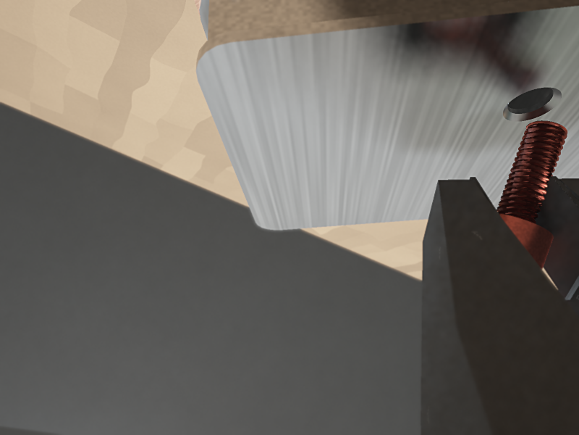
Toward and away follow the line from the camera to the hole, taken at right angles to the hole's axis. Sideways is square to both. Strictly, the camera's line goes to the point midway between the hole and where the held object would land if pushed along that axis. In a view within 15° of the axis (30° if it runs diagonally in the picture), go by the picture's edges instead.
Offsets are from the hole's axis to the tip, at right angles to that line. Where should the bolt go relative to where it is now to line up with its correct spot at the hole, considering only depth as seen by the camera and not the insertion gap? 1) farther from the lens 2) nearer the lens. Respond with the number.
2
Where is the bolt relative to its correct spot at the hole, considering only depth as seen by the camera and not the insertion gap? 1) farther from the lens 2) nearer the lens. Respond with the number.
1
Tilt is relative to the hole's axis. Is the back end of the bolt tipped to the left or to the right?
left
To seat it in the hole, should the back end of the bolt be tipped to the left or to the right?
right
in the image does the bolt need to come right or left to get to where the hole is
left
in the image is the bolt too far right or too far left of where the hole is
too far right
